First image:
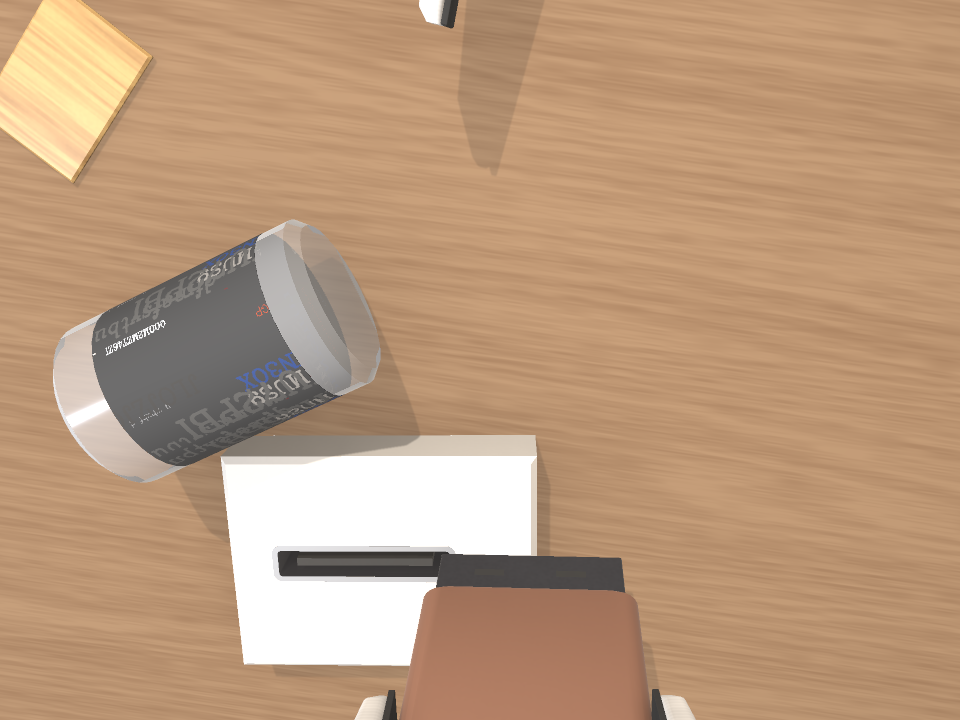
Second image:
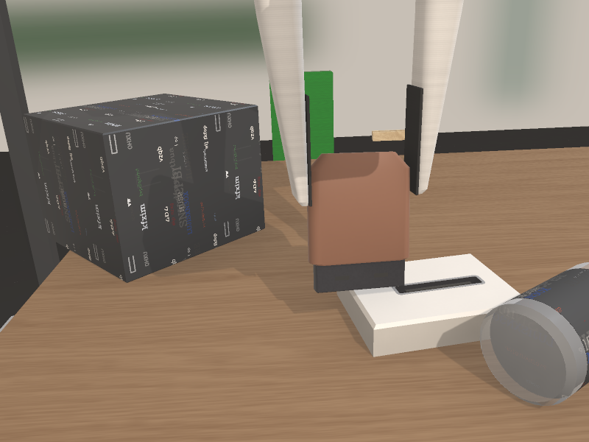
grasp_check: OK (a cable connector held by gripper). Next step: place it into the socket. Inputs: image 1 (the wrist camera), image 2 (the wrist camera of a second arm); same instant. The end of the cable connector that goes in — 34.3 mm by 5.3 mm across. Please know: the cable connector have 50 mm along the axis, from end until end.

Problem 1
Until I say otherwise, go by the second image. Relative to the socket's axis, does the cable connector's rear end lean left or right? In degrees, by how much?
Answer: 2° left
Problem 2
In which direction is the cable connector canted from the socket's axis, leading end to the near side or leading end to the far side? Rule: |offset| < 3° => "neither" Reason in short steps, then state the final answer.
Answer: If it were straight, the cable connector would be seen about 62° from end-on
It's seen about 75° from end-on
Its rear end leans 75 - 62 = 13° to the far side, so its leading end points to the near side
=> near side
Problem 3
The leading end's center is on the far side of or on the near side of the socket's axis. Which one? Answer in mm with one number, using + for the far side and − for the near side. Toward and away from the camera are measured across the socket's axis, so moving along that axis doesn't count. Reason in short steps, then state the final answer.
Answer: The second image: leading end at (359,287), socket at (438,284)
The first image: leading end at (530,565), socket at (363,564)
Let g be the gap along the axis, d the offset away from the second image's camera, and s the offset to the right in the second image
s ≈ -29.8 mm
In the second image it looks -3.8 mm out along the axis: 0.89 g + 0.45 d + 0.03 s = -3.8
In the first image it looks -9.3 mm out along the axis: 0.53 g + 0.85 d - 0.04 s = -9.3
Solving: g = 4.3 mm, d = -15.1 mm
=> -15.1
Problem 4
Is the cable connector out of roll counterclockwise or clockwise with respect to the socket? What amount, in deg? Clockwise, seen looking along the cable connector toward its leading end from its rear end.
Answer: 1° counterclockwise
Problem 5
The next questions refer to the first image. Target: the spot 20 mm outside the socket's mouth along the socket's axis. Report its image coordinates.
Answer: (343,623)
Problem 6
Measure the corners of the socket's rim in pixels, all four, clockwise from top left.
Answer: (277,551), (449,551), (450,577), (279,576)
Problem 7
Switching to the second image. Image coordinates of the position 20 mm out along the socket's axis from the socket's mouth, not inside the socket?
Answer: (441,237)
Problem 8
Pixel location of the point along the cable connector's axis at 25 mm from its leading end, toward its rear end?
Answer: (358,221)
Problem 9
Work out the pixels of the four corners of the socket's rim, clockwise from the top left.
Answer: (394,286), (475,276), (482,282), (399,293)
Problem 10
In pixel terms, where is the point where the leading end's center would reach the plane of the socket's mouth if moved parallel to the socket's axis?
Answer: (359,298)
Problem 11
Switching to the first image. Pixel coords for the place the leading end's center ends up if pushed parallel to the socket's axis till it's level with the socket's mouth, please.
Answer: (530,553)
